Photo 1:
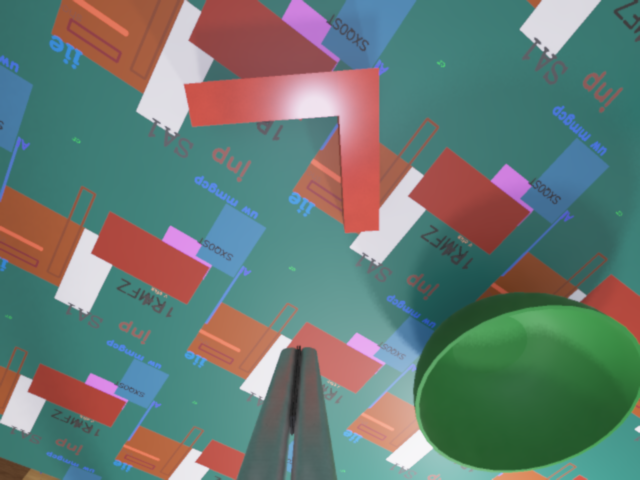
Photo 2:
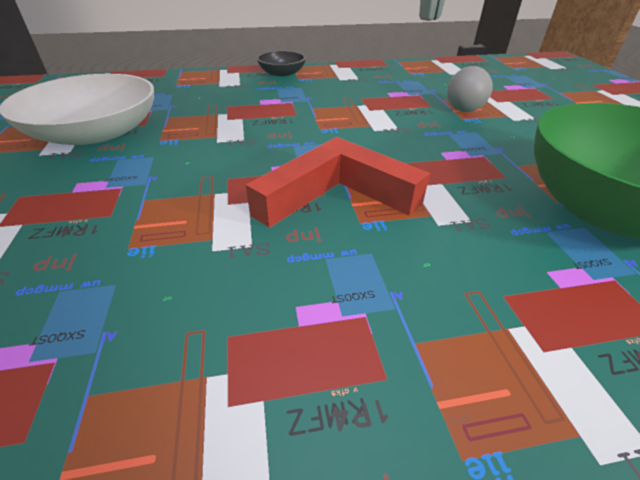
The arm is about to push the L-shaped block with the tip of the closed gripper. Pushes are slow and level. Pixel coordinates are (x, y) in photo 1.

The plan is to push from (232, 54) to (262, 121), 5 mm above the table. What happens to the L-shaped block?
It slides, and turns counterclockwise by about 20° (seen from above).
